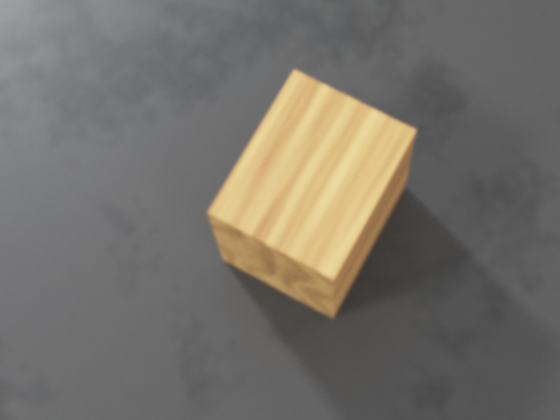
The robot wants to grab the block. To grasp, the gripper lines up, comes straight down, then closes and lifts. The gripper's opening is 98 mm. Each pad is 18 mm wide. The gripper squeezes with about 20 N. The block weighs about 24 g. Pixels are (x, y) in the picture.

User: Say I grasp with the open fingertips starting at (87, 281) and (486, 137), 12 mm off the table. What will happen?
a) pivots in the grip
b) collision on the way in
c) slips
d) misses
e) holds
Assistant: e
